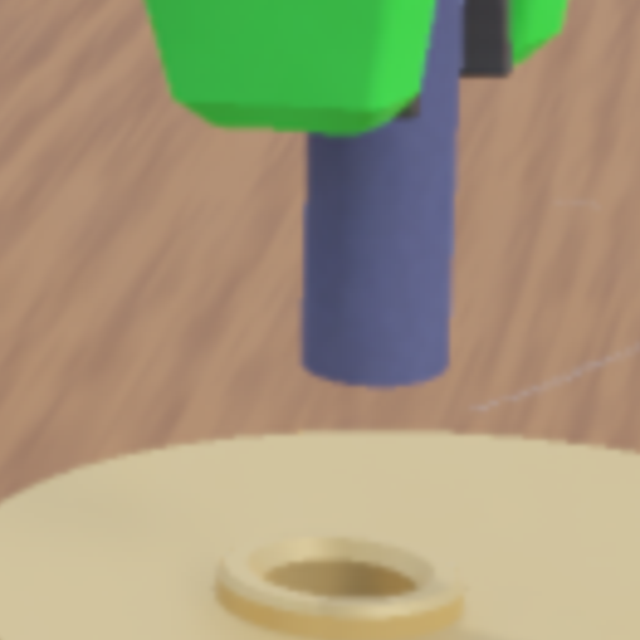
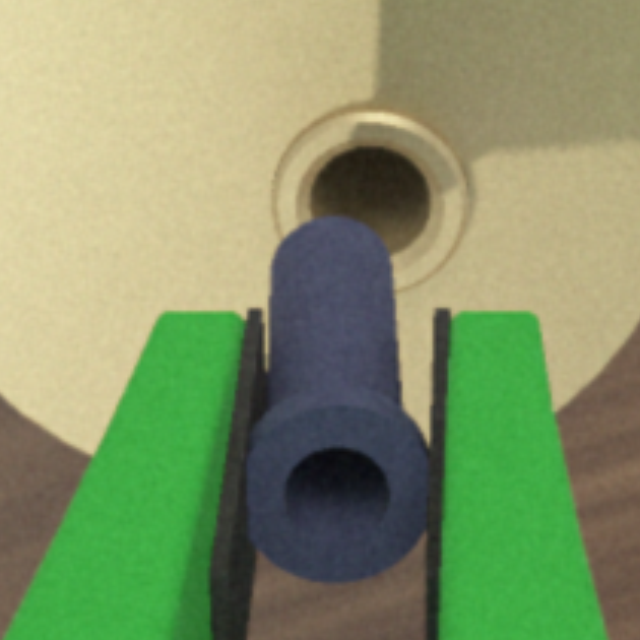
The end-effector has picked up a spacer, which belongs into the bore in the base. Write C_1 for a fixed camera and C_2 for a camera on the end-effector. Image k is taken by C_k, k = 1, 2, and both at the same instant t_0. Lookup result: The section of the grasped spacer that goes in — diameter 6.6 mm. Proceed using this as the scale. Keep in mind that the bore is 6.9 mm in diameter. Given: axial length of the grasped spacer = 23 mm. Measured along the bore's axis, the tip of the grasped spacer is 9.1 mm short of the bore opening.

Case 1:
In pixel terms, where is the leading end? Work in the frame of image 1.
[374, 362]

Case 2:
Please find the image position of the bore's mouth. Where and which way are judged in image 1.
[341, 567]

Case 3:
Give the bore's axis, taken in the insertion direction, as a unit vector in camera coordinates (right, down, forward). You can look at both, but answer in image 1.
[-0.05, 0.90, 0.43]

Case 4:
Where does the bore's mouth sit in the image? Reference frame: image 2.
[369, 208]

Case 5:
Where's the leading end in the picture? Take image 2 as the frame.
[331, 274]

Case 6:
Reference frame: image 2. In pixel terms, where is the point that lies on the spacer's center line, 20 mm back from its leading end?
[335, 459]

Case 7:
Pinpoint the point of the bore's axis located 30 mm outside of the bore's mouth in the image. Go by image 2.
[342, 469]

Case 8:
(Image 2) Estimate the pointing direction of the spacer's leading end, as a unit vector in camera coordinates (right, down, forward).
[-0.06, -0.24, 0.97]

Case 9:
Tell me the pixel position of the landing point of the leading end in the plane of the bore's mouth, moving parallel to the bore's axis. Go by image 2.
[340, 205]

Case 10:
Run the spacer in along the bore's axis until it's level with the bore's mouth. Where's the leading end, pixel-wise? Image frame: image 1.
[360, 558]

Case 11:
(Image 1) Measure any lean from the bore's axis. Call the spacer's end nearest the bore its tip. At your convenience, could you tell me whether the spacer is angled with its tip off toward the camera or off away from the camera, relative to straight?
Away

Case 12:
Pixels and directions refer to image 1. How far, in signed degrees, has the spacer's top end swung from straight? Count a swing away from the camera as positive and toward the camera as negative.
-3°

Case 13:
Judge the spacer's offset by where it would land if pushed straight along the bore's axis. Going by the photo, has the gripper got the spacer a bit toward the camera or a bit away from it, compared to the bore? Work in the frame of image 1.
A bit away from the camera, 1.4 mm.

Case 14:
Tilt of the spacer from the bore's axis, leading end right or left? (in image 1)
Right
